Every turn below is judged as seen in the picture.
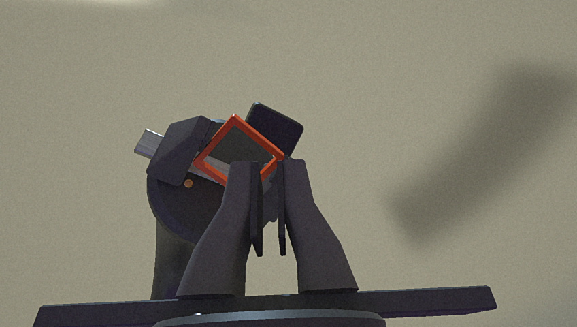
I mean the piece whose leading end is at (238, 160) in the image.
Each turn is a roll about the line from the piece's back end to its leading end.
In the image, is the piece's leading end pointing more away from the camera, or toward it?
toward

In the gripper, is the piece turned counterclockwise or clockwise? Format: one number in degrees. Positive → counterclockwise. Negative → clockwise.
-13

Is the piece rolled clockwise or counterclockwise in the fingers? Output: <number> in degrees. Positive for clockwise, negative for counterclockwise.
13
